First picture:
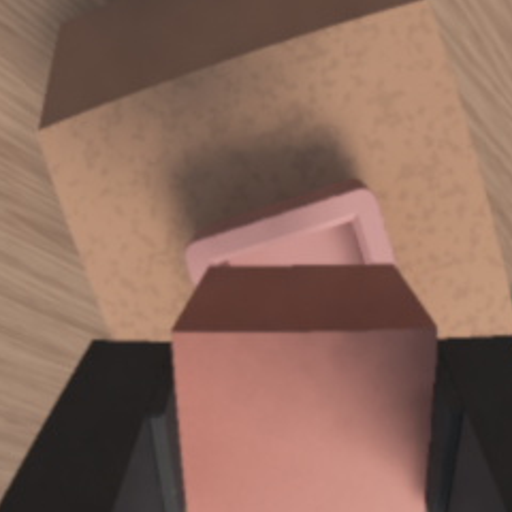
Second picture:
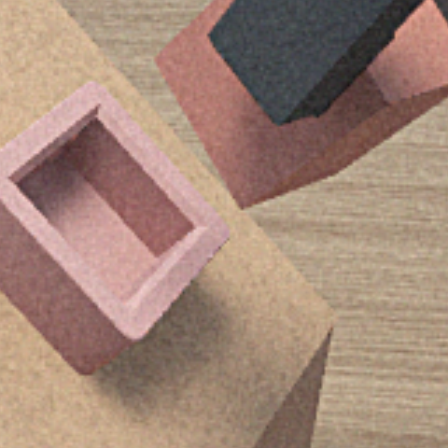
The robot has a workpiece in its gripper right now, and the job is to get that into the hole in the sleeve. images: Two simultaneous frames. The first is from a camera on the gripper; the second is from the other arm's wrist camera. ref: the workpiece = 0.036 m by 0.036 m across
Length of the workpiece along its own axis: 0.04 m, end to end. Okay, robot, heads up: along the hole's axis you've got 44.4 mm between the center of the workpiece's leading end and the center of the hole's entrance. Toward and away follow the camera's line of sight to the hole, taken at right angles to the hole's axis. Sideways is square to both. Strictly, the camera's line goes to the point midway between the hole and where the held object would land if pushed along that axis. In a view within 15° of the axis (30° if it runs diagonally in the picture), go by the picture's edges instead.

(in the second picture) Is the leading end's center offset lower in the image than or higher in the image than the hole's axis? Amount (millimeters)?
6 mm lower
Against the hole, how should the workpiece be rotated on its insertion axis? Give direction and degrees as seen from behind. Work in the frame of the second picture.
Anticlockwise 17°
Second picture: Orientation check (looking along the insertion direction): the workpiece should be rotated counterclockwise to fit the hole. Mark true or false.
True
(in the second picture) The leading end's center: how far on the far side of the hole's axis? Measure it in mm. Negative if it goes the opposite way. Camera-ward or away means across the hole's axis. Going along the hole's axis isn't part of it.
0
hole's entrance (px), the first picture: [305, 308]
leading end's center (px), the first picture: [302, 351]
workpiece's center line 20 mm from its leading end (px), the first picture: [303, 392]
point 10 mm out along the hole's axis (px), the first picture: [306, 320]
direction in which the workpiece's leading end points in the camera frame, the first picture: [0.00, -0.15, 0.99]
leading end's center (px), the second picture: [247, 119]
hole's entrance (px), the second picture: [114, 202]
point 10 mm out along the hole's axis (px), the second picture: [138, 181]
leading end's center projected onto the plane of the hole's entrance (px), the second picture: [130, 219]
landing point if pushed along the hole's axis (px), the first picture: [299, 289]
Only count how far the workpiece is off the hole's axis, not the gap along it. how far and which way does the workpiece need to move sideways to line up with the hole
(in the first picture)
2 mm right
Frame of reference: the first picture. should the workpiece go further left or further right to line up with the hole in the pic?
further right
